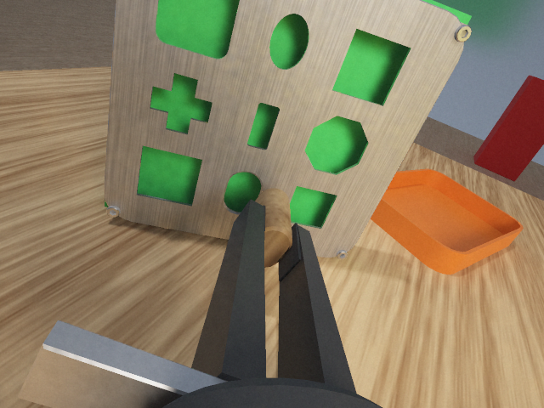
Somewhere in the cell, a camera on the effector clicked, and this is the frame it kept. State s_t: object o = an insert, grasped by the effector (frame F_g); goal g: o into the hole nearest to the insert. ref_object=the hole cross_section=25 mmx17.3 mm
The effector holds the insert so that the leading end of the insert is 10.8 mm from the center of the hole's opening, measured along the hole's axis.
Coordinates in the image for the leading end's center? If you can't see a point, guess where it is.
[269, 206]
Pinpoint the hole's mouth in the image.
[242, 193]
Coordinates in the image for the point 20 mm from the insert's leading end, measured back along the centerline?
[268, 230]
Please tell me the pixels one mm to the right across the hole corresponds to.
1.9
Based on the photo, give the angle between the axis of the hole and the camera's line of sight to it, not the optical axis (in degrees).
32
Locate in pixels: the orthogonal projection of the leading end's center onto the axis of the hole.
[242, 205]
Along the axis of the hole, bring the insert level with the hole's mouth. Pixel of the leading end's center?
[267, 194]
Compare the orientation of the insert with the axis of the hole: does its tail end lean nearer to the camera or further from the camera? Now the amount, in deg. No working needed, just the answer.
2° nearer
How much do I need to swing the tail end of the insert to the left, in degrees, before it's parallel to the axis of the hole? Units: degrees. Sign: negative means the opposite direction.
-5
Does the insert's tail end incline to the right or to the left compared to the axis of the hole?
Left
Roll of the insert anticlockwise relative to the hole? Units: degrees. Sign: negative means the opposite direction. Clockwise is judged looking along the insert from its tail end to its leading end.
-16
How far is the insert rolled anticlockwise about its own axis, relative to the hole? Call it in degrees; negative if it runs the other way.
-16
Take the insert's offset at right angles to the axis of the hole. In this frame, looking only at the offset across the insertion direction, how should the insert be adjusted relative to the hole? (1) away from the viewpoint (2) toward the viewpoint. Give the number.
2
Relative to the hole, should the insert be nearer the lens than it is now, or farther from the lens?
Nearer
